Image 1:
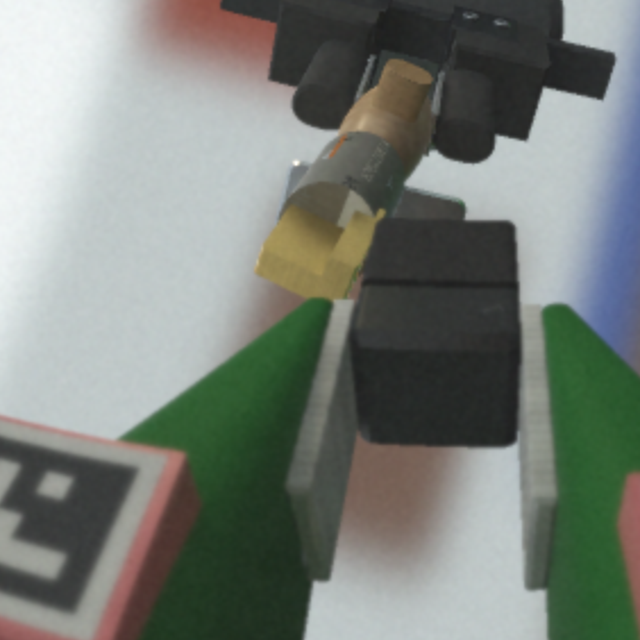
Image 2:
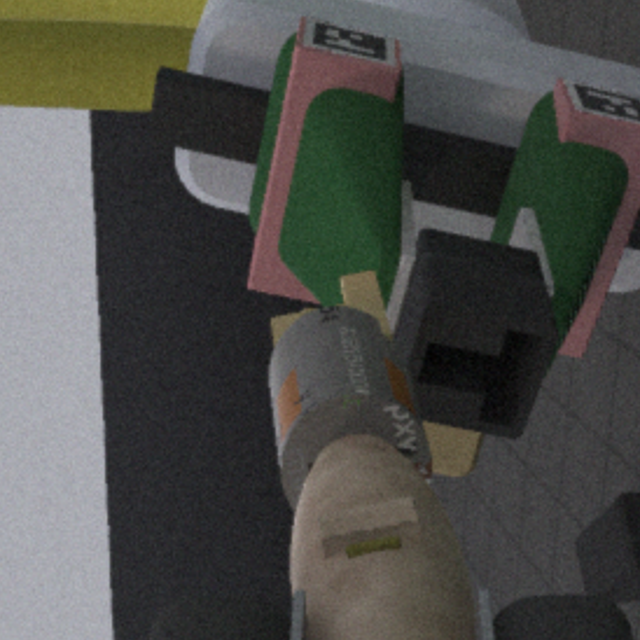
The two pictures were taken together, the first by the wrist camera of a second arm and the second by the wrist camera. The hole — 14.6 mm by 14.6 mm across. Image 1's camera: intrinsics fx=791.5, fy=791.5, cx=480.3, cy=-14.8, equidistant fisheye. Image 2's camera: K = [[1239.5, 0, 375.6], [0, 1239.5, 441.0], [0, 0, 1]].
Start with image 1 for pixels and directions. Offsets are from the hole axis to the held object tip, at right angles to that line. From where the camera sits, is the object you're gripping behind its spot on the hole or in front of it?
Behind
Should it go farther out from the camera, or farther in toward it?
Farther in toward the camera, 9.1 mm.
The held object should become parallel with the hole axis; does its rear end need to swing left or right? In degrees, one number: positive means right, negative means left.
-7
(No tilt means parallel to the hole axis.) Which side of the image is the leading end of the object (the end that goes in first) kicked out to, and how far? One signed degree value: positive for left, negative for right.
7°
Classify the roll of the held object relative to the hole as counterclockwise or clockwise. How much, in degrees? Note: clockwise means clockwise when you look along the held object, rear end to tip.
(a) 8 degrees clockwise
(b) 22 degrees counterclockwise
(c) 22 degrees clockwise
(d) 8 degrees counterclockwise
b
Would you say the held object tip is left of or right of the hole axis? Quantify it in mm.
Left, 19.4 mm
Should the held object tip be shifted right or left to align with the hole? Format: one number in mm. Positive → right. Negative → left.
19.4
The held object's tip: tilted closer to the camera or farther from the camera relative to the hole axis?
Farther
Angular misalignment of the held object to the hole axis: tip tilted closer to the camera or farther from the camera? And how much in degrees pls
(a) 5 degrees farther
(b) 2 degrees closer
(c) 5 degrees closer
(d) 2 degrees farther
d
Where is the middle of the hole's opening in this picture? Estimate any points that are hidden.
(446, 276)
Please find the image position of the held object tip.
(299, 280)
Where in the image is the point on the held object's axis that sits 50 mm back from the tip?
(386, 132)
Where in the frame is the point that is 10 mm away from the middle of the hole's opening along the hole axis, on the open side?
(449, 236)
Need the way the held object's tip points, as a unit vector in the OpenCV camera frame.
[-0.14, 0.26, -0.96]
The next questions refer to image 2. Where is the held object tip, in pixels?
(327, 325)
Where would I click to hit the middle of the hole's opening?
(475, 372)
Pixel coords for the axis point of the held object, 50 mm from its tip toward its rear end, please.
(382, 597)
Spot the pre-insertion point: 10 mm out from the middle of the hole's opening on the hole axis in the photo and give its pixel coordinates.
(481, 413)
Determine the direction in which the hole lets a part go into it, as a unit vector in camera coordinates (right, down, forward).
[-0.01, -0.56, 0.83]
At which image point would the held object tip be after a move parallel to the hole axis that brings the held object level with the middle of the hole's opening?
(328, 312)
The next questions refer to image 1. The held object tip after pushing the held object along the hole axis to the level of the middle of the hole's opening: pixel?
(295, 294)
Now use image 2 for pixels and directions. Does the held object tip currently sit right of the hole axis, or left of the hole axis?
Left
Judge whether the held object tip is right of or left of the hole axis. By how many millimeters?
Left, 18.8 mm
